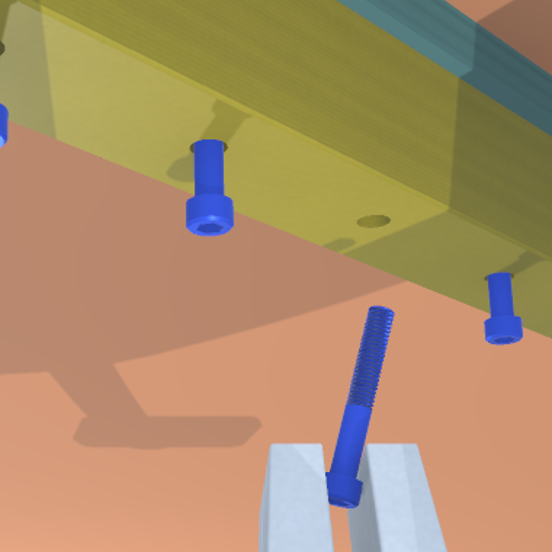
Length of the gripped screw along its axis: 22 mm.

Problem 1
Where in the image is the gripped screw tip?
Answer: (381, 310)

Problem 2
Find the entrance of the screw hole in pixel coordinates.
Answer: (373, 221)

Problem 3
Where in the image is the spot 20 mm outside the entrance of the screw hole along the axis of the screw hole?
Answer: (382, 391)

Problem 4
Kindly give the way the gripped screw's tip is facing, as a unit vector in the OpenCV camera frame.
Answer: [0.27, -0.93, 0.24]

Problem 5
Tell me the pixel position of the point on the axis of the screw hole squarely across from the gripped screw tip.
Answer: (378, 314)

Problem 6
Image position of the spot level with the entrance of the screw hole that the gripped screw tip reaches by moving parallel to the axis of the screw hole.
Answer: (376, 216)

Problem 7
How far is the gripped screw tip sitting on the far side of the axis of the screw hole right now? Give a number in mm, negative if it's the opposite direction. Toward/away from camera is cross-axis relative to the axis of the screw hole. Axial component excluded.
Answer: -1.4

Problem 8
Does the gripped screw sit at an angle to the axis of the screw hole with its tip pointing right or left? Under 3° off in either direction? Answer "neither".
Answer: right

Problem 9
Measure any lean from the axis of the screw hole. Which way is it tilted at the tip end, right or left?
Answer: right

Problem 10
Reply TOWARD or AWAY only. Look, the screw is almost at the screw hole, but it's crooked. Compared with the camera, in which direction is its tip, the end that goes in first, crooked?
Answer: AWAY

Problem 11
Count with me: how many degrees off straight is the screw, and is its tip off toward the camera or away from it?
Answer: 4 degrees, away from the camera.
